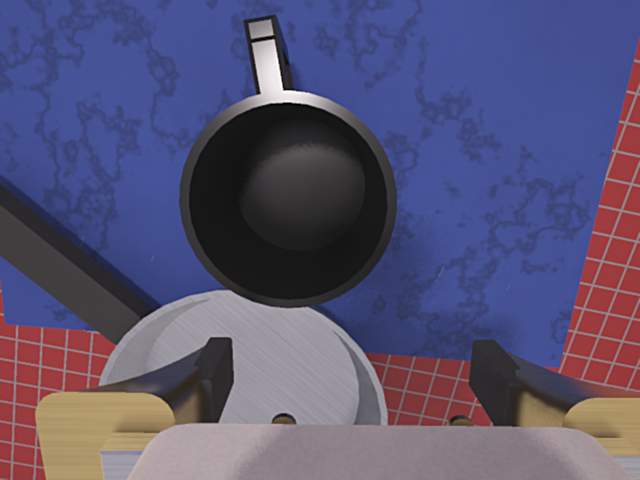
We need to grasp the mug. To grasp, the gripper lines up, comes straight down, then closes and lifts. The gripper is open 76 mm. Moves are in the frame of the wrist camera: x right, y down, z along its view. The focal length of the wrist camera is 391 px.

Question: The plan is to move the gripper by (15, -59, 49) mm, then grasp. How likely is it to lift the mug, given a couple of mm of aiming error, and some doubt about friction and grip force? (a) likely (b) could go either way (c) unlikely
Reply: a

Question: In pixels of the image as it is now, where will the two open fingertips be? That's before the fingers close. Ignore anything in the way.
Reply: (292, 195) and (462, 197)

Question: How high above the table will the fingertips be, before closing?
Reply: 43 mm

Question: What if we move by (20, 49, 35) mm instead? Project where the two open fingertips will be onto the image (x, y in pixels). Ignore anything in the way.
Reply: (299, 452) and (484, 454)

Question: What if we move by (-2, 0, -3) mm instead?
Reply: (224, 363) and (467, 365)

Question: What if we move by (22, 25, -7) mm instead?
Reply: (299, 448) and (550, 451)

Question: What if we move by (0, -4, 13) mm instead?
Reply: (242, 338) and (455, 340)

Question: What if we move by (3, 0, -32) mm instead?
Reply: (215, 401) and (532, 404)

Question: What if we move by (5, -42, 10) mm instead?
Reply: (254, 230) and (473, 232)

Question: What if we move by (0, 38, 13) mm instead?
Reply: (241, 454) and (455, 456)
